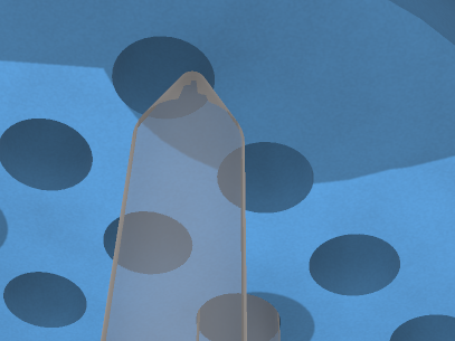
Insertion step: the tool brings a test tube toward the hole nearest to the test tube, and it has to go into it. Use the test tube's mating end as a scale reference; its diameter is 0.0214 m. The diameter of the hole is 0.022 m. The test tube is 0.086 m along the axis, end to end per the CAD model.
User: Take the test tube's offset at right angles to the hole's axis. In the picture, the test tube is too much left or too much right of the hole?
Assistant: Too much right

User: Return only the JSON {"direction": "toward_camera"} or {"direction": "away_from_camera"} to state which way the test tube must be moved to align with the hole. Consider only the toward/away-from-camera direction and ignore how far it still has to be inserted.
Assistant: {"direction": "away_from_camera"}

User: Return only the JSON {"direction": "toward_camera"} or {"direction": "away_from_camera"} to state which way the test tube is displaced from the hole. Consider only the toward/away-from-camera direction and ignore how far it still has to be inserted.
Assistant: {"direction": "toward_camera"}
